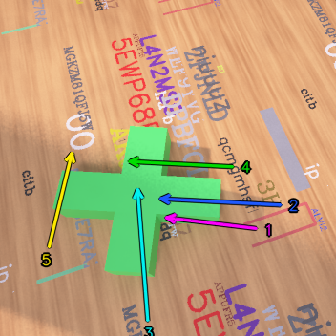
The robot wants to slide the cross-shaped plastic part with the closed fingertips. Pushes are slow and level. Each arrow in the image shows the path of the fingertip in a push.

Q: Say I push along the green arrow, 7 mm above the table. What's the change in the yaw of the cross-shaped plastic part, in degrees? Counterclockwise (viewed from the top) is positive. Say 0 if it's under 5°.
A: 28
